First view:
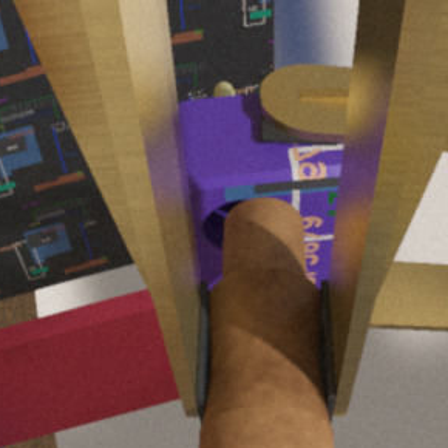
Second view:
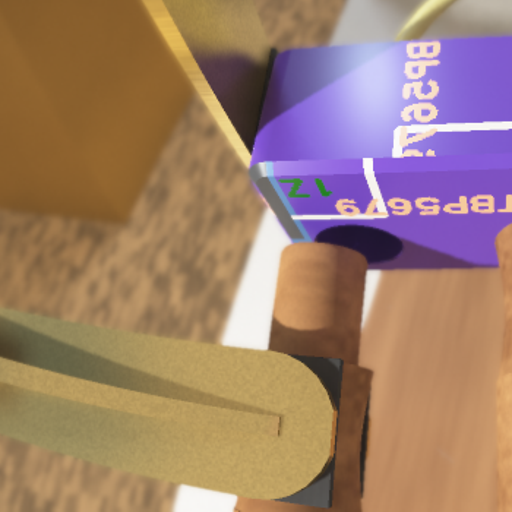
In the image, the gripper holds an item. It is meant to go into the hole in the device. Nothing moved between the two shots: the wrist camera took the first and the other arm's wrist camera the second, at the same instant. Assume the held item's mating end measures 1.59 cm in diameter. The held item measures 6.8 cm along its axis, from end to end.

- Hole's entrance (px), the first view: (241, 226)
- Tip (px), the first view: (264, 223)
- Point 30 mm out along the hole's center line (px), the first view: (260, 350)
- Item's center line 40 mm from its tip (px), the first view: (265, 402)
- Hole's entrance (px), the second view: (359, 245)
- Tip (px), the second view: (324, 255)
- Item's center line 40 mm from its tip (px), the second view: (301, 480)
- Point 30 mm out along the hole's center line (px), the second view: (346, 404)
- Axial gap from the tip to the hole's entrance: 4.0 mm
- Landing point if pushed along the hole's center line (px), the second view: (327, 235)
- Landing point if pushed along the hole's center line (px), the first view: (261, 208)
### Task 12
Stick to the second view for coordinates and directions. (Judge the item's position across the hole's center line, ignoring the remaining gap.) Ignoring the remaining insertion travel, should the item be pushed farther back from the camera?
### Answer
Yes.
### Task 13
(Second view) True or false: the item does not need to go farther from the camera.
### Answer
False
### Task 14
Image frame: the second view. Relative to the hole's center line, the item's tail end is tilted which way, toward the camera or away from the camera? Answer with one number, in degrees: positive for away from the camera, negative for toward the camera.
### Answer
+8
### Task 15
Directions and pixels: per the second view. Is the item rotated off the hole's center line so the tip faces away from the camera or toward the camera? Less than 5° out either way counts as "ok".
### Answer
Toward
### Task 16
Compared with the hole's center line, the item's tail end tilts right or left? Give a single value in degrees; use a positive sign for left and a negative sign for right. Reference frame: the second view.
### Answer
+1
